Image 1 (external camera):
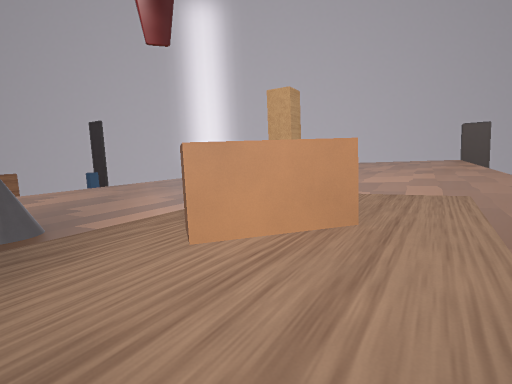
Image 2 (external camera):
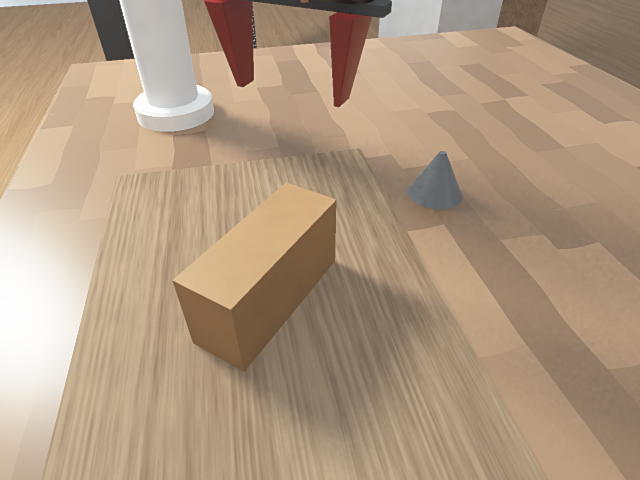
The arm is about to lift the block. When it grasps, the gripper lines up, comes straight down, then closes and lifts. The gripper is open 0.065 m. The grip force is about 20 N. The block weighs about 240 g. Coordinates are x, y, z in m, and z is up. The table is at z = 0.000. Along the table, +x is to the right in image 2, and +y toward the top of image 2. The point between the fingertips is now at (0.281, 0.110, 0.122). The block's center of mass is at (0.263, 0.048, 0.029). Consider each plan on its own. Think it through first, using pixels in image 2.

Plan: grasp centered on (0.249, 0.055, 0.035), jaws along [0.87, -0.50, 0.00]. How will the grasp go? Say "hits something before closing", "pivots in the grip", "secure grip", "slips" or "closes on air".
Open fingertips: (208, 239) and (287, 272)
Their height above the table: 0.035 m
Way in: a finger hits the block at (284, 252).
Answer: hits something before closing

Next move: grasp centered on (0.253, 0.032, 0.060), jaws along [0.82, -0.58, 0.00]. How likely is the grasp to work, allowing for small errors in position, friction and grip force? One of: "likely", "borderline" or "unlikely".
Open fingertips: (204, 230) and (286, 274)
Their height above the table: 0.060 m
Way in: clear.
Between the pads: nothing. They close 0.002 m short of it.
Answer: unlikely
